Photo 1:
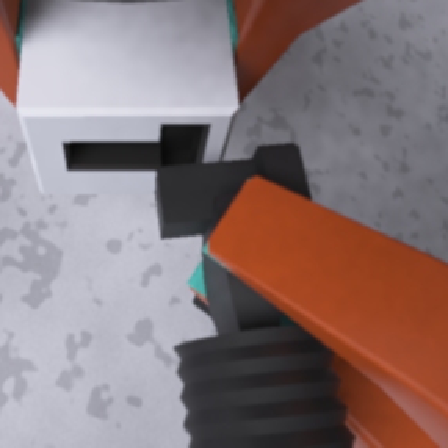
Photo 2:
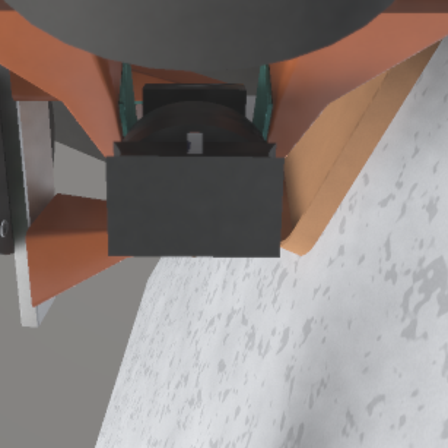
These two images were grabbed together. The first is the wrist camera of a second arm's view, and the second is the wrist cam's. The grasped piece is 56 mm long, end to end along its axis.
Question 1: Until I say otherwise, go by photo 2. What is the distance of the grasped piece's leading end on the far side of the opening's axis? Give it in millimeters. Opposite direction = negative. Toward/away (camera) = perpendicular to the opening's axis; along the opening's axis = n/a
-15.5

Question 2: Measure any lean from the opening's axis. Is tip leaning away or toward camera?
away

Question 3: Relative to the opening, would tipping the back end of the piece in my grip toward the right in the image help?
No

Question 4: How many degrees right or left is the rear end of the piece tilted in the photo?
4° right.
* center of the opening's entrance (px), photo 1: [134, 157]
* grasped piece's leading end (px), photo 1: [218, 170]
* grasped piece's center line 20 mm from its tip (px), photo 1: [238, 281]
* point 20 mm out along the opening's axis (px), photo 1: [135, 263]
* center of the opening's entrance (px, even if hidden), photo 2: [192, 183]
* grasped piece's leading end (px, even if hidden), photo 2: [193, 130]
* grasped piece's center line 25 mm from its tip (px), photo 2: [194, 156]
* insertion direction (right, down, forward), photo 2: [0.10, -0.33, 0.94]
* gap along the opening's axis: 2.6 mm
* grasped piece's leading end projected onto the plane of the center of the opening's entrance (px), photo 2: [194, 127]
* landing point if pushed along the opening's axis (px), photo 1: [217, 157]

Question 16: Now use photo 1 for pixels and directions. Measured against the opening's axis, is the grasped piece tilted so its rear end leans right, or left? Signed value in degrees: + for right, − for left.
+5

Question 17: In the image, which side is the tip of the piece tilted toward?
Left
